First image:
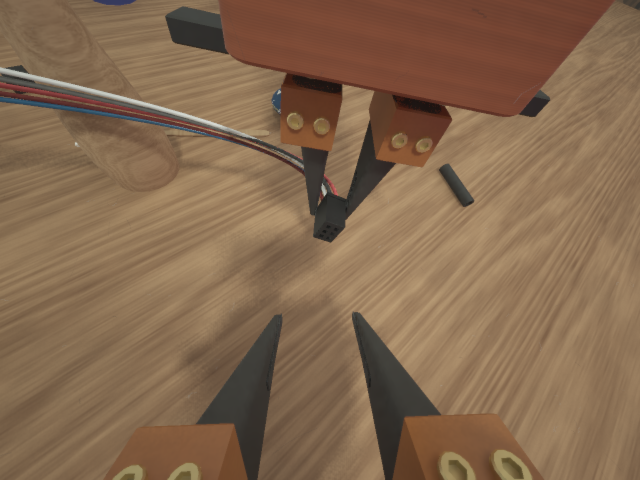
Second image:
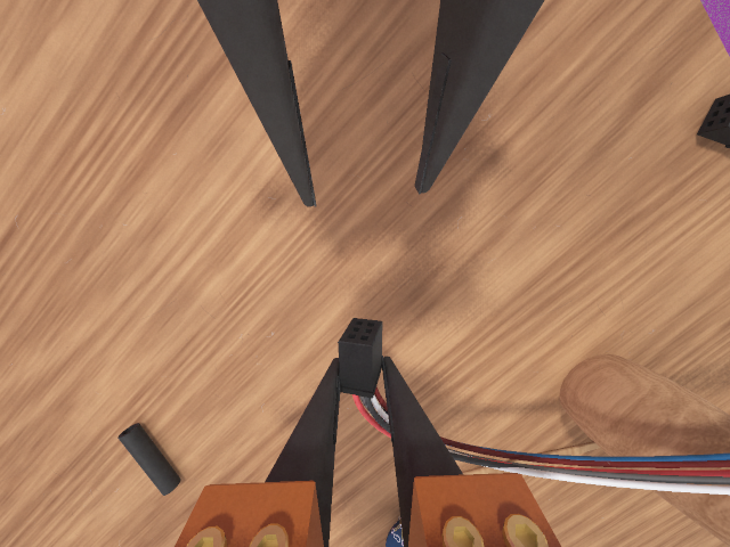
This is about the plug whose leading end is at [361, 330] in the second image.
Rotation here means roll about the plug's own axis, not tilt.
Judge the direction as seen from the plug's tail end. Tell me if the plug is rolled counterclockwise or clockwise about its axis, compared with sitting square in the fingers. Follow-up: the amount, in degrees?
Counterclockwise, 16°
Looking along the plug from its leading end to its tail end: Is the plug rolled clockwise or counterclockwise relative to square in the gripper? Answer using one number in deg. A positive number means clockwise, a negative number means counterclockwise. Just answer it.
16
